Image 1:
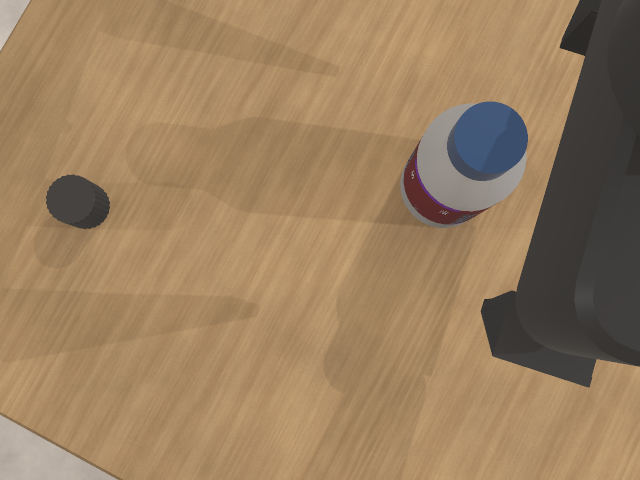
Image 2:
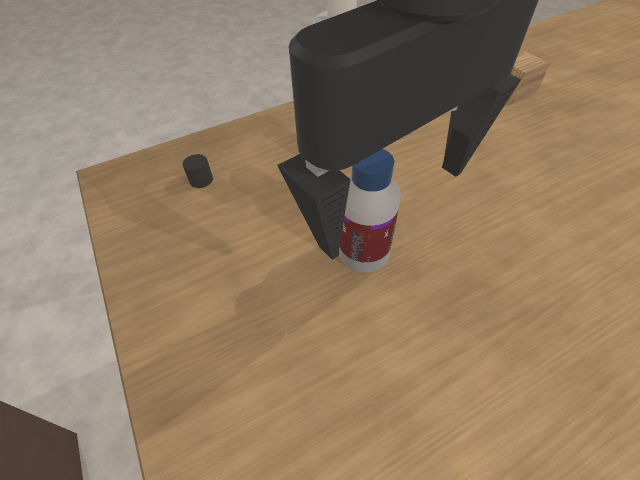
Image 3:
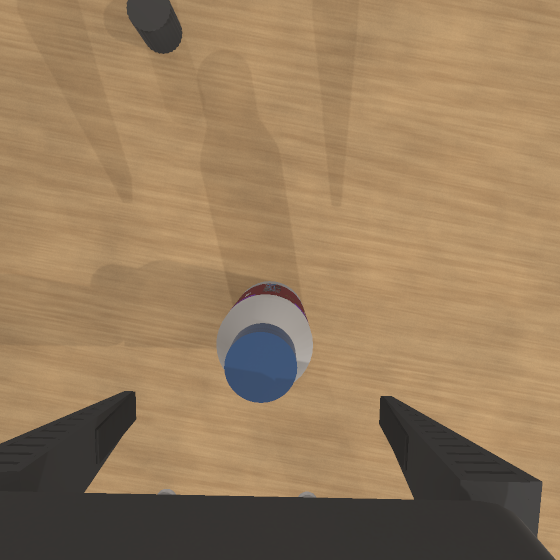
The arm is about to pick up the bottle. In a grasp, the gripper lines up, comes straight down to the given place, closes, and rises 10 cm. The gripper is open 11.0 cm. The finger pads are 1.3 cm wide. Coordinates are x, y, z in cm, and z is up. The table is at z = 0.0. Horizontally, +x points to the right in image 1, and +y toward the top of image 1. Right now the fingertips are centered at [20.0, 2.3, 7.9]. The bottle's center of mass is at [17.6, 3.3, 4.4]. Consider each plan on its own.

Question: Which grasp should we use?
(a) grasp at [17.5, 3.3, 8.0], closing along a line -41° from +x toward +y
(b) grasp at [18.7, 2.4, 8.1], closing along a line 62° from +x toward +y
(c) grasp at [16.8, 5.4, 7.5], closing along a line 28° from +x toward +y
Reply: (a)

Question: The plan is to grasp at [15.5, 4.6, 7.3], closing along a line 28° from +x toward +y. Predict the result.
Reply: It slips out as the fingers close.

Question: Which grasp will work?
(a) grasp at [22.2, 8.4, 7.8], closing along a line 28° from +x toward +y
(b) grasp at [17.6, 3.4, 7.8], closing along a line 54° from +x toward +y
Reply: (b)

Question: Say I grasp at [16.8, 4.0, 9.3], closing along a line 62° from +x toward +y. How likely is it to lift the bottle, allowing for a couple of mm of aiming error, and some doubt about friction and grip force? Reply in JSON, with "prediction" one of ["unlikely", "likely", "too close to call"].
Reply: {"prediction": "likely"}

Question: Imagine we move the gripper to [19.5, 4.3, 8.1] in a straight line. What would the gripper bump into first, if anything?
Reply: Nothing

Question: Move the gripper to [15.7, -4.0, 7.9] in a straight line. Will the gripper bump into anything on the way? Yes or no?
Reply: Yes

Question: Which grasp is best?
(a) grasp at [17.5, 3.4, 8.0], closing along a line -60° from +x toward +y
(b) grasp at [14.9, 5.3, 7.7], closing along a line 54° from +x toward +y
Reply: (a)

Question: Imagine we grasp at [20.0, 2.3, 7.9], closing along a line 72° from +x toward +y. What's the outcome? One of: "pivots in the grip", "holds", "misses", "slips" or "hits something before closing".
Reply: misses

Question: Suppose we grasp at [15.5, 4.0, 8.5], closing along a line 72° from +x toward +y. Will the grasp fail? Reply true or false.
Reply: true
